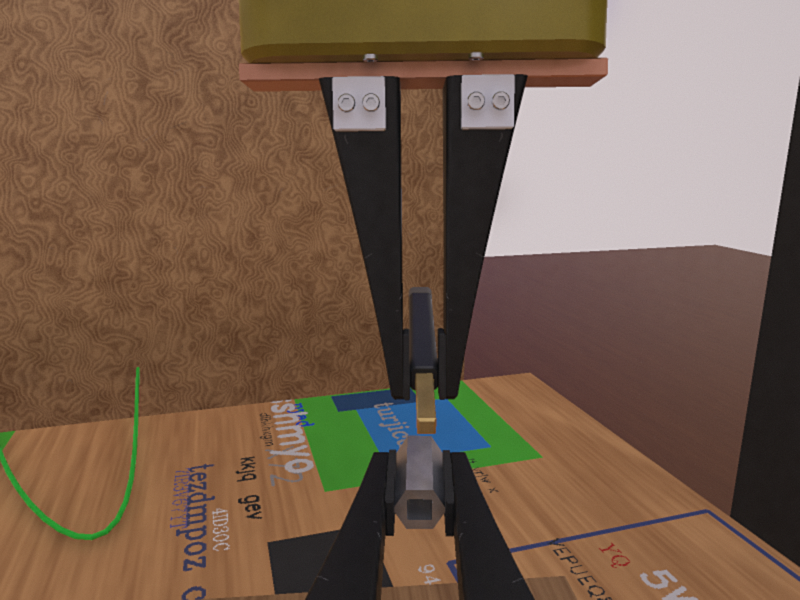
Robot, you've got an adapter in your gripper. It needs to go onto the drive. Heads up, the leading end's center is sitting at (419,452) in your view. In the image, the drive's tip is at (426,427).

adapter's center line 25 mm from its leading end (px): (419,504)
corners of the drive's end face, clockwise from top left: (418,420), (434,420), (434,434), (418,434)
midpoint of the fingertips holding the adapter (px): (419,465)
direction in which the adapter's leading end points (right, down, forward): [0.03, -0.32, 0.95]
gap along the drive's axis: 10.9 mm
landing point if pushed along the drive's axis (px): (418,431)
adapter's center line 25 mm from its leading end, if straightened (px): (421,511)
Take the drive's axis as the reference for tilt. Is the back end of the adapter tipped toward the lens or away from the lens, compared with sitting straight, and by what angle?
Toward the lens, 5°
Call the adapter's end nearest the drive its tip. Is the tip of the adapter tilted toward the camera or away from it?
away
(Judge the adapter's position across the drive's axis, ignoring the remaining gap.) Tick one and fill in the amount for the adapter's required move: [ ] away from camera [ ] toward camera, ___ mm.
Toward camera, 1.5 mm
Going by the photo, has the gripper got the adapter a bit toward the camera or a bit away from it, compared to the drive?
A bit away from the camera, 1.5 mm.
